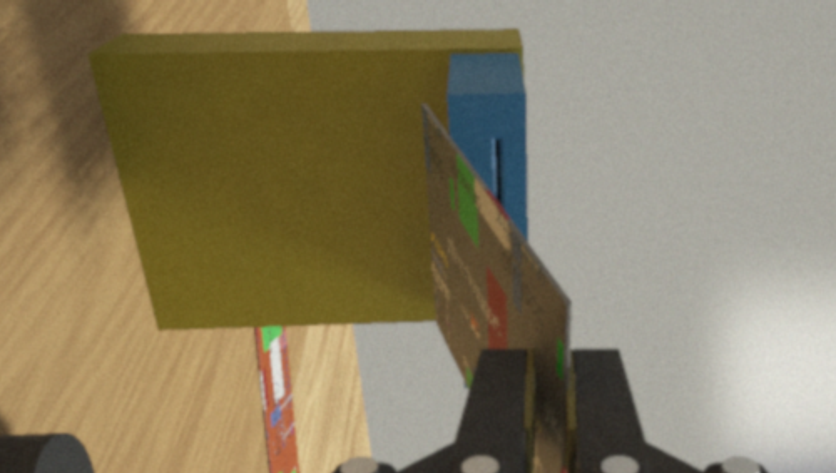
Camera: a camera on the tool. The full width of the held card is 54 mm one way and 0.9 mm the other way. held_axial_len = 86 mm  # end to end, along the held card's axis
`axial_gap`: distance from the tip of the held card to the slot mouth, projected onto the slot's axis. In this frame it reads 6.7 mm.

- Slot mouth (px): [500, 253]
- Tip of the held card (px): [431, 221]
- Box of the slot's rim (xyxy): [494, 145, 506, 348]
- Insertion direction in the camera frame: [-0.07, -0.53, 0.85]
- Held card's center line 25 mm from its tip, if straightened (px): [426, 266]
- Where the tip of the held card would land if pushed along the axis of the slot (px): [432, 211]
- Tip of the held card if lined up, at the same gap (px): [501, 264]

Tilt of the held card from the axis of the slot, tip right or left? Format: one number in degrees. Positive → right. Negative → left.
-16

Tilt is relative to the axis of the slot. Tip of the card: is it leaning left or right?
Left.

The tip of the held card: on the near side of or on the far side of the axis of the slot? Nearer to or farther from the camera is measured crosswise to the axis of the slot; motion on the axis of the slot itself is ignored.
Near side

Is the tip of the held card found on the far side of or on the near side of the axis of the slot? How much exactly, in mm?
10.0 mm to the near side

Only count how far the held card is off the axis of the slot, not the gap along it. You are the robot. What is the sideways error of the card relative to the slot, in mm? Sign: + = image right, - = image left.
-16.4 mm

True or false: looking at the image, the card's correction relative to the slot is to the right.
True

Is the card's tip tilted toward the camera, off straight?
Yes.
